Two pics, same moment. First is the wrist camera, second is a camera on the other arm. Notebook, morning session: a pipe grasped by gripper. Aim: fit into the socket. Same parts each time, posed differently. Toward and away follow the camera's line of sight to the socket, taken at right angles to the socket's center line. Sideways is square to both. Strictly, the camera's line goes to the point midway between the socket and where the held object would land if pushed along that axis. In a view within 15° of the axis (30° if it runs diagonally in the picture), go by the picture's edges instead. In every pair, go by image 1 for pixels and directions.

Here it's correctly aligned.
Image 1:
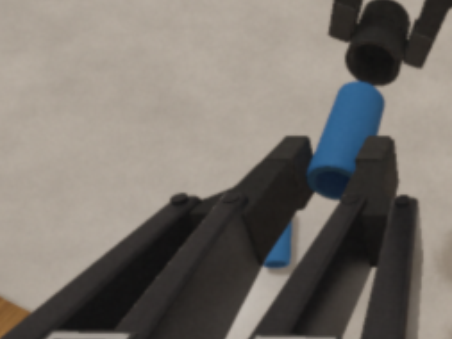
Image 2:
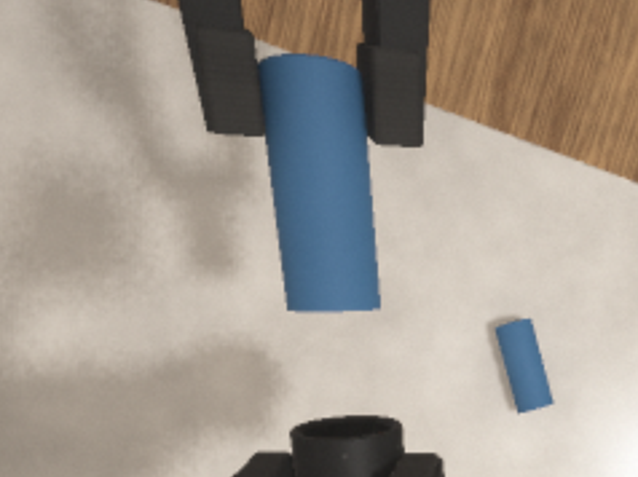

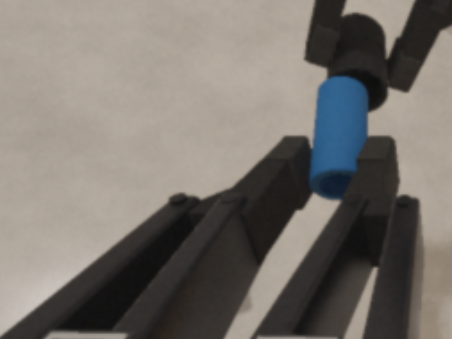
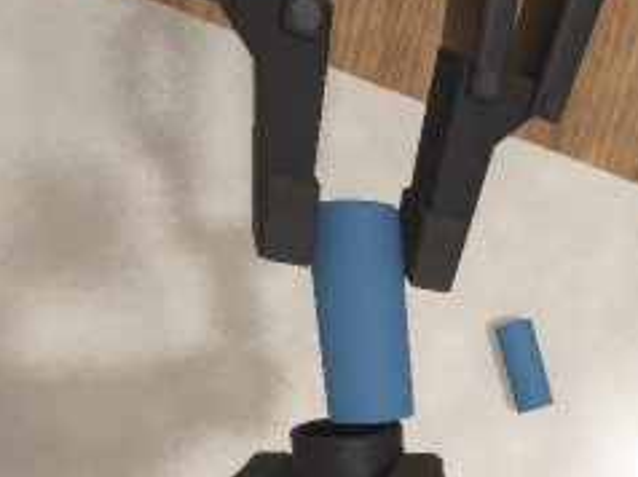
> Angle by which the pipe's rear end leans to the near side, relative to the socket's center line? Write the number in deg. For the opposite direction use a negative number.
-3

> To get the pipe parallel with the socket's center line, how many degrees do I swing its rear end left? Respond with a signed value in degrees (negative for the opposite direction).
0

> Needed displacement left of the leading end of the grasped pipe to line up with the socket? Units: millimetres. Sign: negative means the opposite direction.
-6
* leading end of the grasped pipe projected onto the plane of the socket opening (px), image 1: (342, 92)
